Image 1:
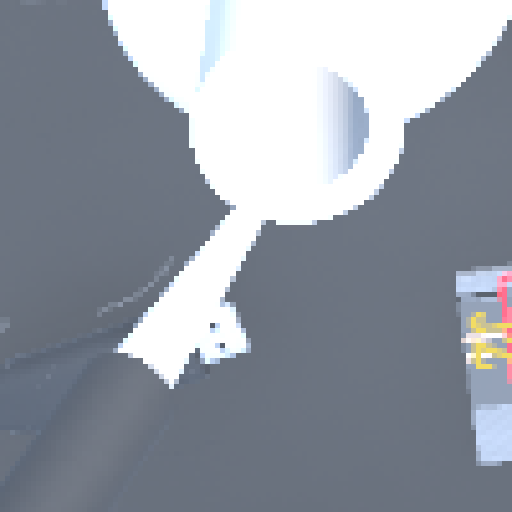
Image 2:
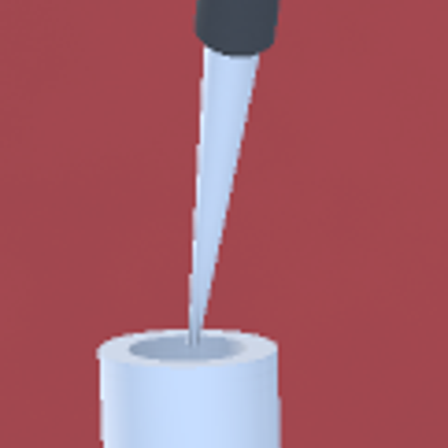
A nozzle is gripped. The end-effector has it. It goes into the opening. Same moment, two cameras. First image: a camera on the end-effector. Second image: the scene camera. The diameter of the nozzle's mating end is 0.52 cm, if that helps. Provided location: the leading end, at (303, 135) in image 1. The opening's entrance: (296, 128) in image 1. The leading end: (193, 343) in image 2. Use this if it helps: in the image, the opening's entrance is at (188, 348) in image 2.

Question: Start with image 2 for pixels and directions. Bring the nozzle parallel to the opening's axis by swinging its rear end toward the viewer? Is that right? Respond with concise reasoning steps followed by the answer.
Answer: If it were straight, the nozzle would be seen about 77° from end-on
It's seen about 58° from end-on
Its rear end leans 77 - 58 = 19° toward the viewer, so its leading end points away from the viewer
So: No
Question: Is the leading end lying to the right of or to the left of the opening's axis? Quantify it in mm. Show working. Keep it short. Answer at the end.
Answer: Leading end at (193, 343), opening at (188, 348)
Gap along the axis ≈ 0.3 mm
Pushed straight in, it lands at (193, 347)
Its miss has a component of 5.0 px to the right
Scale that way ≈ 10.38 px/mm
Offset = 5.0 / 10.38 = 0.5 mm
So: Right, 0.5 mm
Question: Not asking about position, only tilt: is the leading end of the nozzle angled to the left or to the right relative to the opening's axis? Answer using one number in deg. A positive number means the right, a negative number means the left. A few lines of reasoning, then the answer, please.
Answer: Leading end at (193, 343)
30 mm back along its center line: (227, 83)
If it were straight, that would be at (181, 44)
The difference has a component of 44.6 px to the right
At about 10.64 px/mm, that's 44.6 / 10.64 = 4.2 mm
Its rear end leans asin(4.2 / 30) = 8° that way, so its leading end points to the left
So: -8
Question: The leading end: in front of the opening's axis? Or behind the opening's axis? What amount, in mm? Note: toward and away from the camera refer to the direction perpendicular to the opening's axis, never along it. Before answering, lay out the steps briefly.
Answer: Image 2: leading end at (193, 343), opening at (188, 348)
Image 1: leading end at (303, 135), opening at (296, 128)
Let g be the gap along the axis, d the offset away from image 2's camera, and s the offset to the right in image 2
s ≈ 0.5 mm
In image 2 it looks 0.4 mm out along the axis: 0.98 g + 0.22 d = 0.4
In image 1 it looks 0.6 mm across the axis (right is positive): 1.0 d + 0.1 s = 0.6
Solving: g = 0.3 mm, d = 0.5 mm
So: Behind, 0.5 mm
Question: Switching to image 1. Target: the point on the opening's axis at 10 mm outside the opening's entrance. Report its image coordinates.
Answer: (293, 181)
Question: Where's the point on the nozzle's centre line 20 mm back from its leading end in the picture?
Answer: (208, 274)
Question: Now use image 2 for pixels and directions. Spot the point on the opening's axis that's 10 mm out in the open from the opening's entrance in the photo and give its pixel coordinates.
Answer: (184, 249)
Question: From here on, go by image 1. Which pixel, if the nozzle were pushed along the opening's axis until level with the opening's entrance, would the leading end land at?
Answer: (303, 133)
